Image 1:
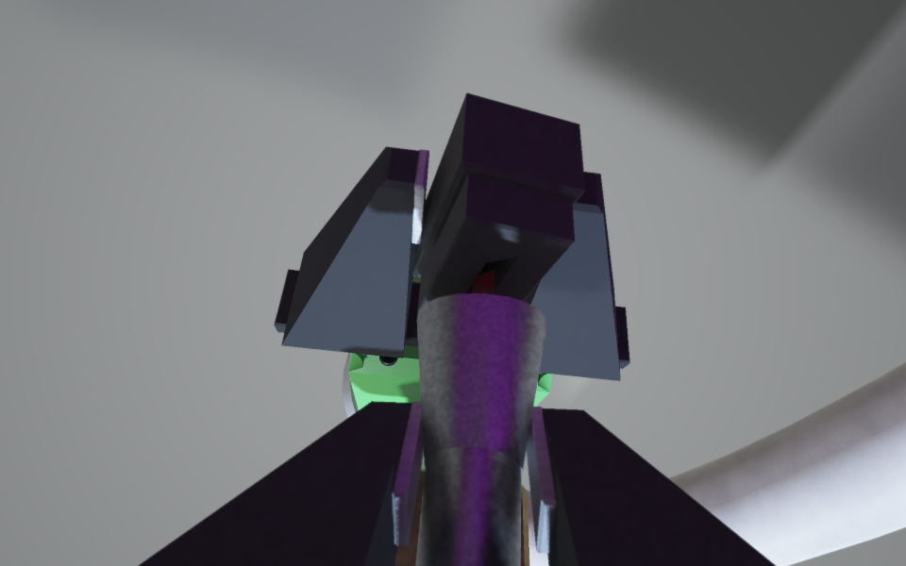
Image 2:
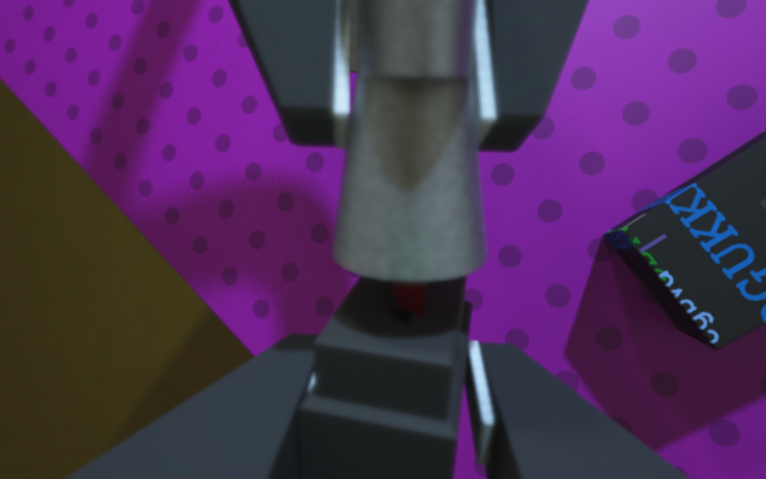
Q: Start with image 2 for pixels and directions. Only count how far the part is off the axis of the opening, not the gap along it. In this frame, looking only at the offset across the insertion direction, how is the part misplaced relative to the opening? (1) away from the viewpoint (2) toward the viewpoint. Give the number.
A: 2
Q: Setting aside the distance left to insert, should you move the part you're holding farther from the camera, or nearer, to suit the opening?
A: Farther
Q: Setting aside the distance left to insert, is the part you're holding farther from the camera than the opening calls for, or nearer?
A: Nearer
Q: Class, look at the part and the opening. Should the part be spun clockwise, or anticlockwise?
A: clockwise
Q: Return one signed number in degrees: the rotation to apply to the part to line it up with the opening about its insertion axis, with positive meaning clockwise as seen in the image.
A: 18
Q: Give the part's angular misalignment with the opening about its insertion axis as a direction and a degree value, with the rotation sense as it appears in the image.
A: anticlockwise 18 deg
